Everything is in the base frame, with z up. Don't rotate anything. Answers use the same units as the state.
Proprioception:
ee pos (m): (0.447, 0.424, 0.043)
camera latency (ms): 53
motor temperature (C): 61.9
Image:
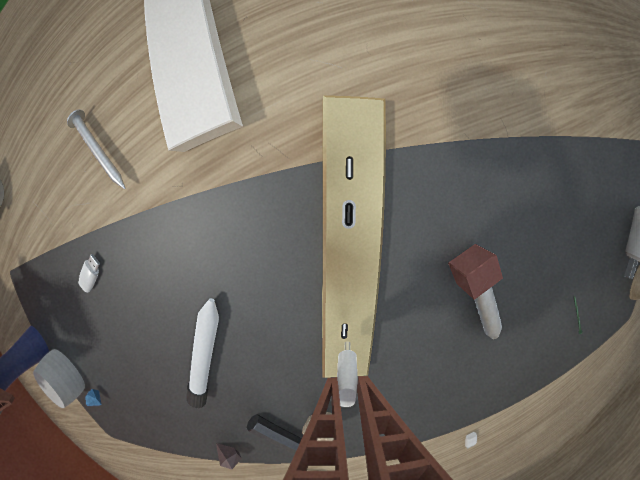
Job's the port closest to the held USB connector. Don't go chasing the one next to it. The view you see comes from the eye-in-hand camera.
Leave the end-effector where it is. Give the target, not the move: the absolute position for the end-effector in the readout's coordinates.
(0.447, 0.424, 0.043)
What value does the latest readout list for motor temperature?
61.9 C
